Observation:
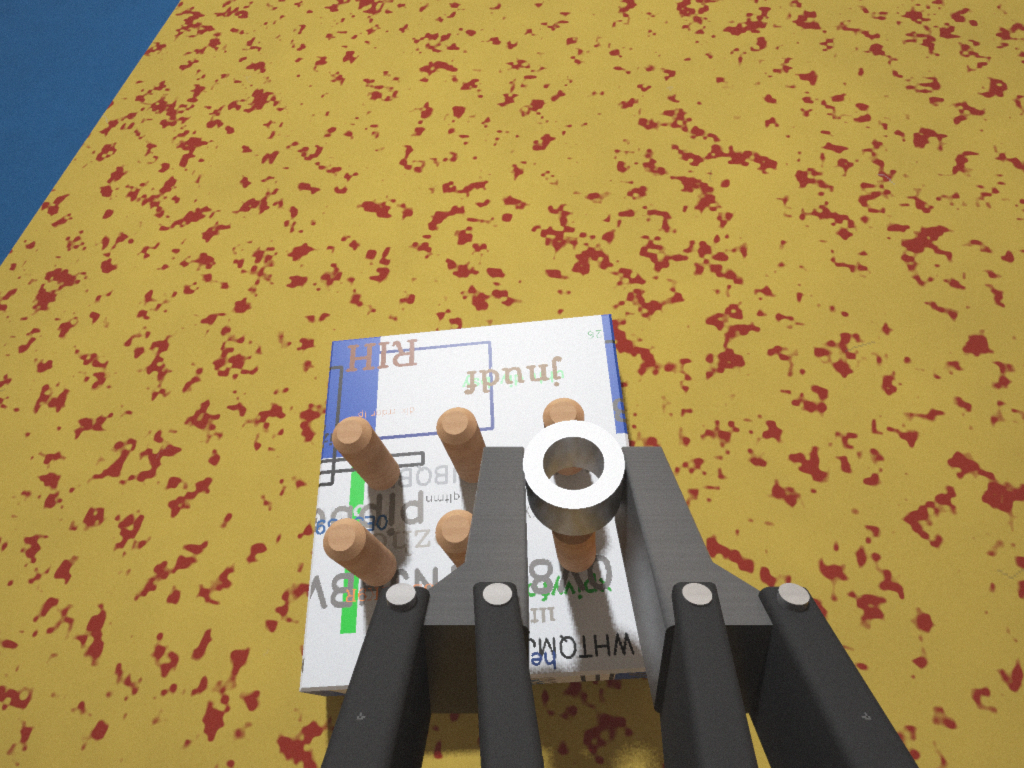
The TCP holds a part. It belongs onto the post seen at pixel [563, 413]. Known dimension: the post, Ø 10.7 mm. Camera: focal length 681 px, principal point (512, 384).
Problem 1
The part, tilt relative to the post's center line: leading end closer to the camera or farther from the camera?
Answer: Closer

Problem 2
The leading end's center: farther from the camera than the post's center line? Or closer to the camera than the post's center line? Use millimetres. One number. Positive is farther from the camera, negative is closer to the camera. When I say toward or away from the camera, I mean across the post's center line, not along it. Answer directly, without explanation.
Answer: -25

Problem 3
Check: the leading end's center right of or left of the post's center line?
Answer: Right

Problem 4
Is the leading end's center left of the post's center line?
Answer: No

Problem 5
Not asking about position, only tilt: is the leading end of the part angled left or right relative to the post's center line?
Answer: Left

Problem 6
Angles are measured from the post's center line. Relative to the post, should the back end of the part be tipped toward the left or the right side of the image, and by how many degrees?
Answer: Toward the left side, 2 degrees

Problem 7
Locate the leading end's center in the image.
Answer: (574, 492)

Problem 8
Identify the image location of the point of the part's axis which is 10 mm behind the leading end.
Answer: (573, 470)

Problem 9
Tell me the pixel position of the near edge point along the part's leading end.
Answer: (578, 536)

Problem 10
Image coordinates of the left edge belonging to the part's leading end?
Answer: (527, 495)

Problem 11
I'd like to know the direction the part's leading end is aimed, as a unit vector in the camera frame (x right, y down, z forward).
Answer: [0.08, 0.60, 0.80]

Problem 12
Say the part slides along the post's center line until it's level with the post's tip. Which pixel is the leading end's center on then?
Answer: (575, 506)
